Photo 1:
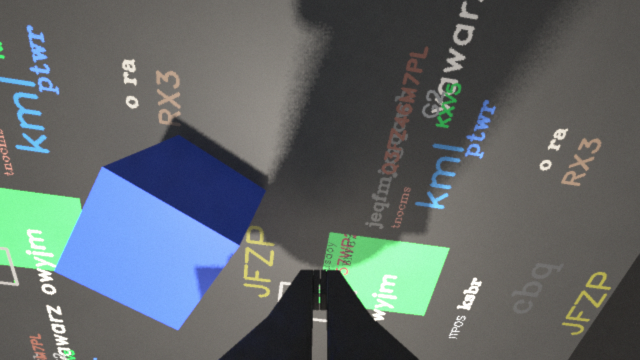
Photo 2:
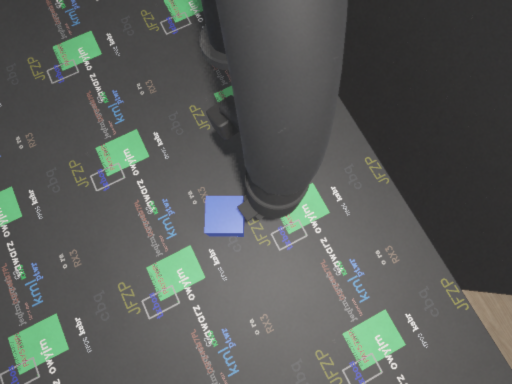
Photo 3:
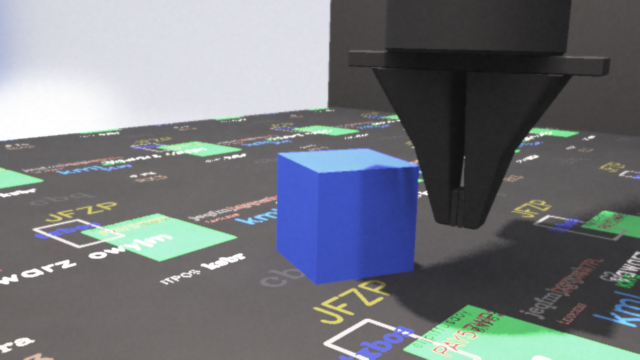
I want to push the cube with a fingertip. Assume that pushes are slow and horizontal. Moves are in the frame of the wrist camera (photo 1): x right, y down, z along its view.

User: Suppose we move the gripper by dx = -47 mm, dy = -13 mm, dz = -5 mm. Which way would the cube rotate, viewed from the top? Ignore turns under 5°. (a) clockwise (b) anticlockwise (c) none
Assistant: c
